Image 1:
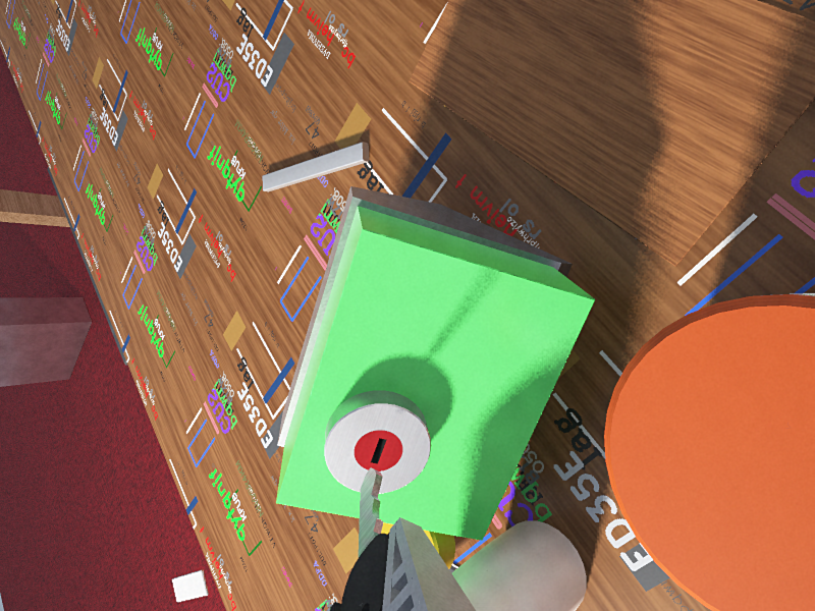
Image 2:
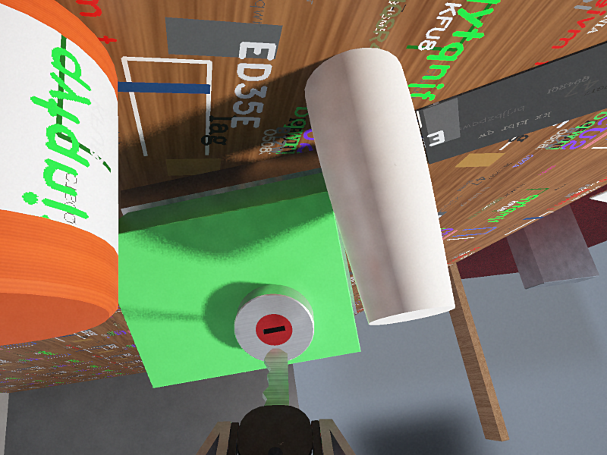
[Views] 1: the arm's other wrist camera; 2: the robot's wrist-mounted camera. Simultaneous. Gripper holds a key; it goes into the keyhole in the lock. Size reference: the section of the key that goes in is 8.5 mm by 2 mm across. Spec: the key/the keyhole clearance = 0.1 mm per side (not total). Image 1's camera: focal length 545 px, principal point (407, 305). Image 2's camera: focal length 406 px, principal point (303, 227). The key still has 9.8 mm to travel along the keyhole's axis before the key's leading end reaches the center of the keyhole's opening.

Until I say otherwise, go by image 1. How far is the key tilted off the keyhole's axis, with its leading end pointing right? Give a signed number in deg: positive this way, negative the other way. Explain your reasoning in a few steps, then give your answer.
Leading end at (371, 472)
30 mm back along its center line: (371, 559)
If it were straight, that would be at (379, 556)
The difference has a component of 8.8 px left
At about 4.44 px/mm, that's 8.8 / 4.44 = 2.0 mm
Its back end leans asin(2.0 / 30) = 4° that way, so its leading end points right
Final answer: 4

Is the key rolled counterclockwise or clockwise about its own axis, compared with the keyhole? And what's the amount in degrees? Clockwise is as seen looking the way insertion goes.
13 degrees clockwise

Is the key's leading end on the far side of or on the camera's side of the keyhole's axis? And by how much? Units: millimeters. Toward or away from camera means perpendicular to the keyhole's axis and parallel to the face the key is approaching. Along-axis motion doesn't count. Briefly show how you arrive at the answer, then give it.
Image 1: leading end at (371, 472), keyhole at (378, 451)
Image 2: leading end at (275, 350), keyhole at (274, 329)
Let g be the gap along the axis, d the offset away from image 1's camera, and s the offset to the right in image 1
s ≈ -2.7 mm
In image 1 it looks 5.4 mm out along the axis: 0.58 g + 0.81 d + 0.01 s = 5.4
In image 2 it looks 7.3 mm out along the axis: 0.56 g - 0.55 d - 0.62 s = 7.3
Solving: g = 9.8 mm, d = -0.3 mm
Final answer: 0.3 mm to the camera's side
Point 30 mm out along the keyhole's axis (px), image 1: (387, 524)
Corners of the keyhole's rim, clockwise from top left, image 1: (379, 437), (386, 439), (377, 463), (370, 462)
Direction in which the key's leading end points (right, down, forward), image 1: [-0.06, -0.37, 0.93]
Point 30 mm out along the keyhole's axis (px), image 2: (268, 383)
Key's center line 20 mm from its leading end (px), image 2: (275, 390)
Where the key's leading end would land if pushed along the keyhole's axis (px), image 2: (277, 335)
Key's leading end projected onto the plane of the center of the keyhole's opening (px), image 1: (369, 451)
